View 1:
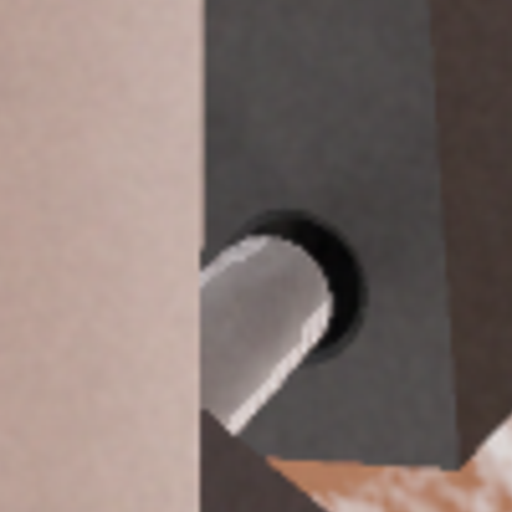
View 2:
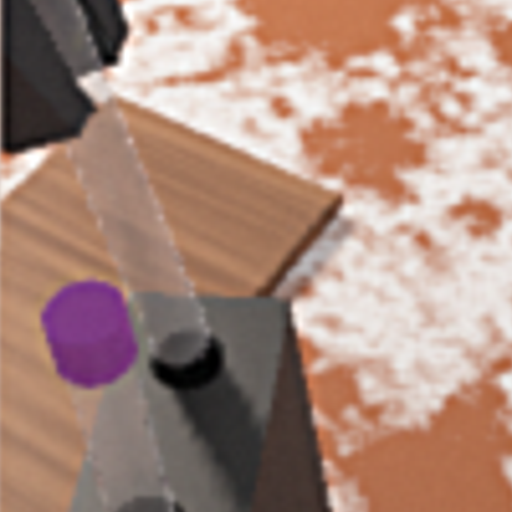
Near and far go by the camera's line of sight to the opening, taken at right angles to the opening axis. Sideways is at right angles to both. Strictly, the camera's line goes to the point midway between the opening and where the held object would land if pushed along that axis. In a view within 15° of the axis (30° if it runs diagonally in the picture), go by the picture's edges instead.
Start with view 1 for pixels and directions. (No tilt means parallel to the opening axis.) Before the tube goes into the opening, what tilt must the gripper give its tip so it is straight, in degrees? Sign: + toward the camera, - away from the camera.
+6.0°

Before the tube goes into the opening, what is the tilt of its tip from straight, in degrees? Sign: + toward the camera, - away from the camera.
-6.0°

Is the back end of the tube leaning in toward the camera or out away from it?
toward

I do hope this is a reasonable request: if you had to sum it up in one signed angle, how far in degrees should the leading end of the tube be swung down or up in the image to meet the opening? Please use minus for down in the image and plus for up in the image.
-4.8°

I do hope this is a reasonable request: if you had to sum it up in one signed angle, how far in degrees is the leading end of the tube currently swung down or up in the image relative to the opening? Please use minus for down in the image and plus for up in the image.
+4.8°
